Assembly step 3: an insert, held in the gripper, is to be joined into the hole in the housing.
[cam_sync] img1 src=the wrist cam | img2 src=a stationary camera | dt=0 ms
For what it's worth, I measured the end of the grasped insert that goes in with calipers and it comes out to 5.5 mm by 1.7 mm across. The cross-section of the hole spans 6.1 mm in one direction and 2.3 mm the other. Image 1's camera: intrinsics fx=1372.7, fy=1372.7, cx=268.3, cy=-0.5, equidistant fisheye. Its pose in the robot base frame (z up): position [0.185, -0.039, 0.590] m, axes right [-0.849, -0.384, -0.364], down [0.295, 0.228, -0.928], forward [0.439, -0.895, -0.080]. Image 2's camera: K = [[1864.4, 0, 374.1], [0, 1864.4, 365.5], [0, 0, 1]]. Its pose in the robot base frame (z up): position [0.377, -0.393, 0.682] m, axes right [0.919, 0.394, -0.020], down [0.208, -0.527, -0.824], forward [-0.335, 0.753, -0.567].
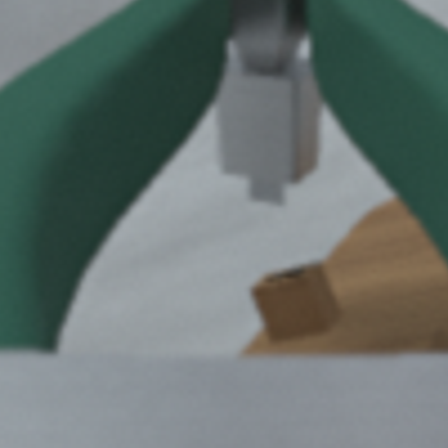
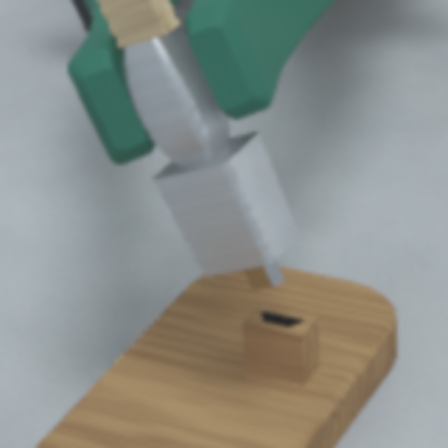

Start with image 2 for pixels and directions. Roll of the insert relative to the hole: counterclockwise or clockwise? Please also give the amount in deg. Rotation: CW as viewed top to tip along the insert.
Hard to tell from this view: somewhere between 13 degrees clockwise and 19 degrees counterclockwise. I'd look again from closer, or from another side.
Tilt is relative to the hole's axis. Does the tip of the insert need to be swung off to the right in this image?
No.
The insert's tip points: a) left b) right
b
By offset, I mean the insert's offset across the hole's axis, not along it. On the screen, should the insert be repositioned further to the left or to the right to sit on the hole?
It should be repositioned further to the right.
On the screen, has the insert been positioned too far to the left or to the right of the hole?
It has been positioned too far to the left.
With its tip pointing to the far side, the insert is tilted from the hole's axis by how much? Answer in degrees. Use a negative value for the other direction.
-12
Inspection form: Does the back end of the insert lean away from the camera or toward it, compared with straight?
The back end leans 12° away from the camera.
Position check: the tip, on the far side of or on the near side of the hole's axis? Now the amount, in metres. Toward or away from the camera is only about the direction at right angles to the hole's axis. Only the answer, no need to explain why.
near side, 0.006 m
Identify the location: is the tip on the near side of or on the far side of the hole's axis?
near side
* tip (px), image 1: [268, 200]
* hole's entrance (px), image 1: [284, 275]
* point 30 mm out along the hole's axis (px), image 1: [203, 73]
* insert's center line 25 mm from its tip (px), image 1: [268, 28]
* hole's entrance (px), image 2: [280, 319]
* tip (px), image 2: [266, 285]
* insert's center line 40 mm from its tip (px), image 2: [140, 16]
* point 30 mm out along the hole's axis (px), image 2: [269, 129]
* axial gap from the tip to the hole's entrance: 0.009 m
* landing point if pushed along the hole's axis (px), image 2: [270, 343]
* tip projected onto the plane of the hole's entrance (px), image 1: [292, 260]
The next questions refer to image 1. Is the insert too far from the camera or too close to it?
Too far from the camera, by 6 mm.
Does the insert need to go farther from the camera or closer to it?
Closer to the camera, by 6 mm.
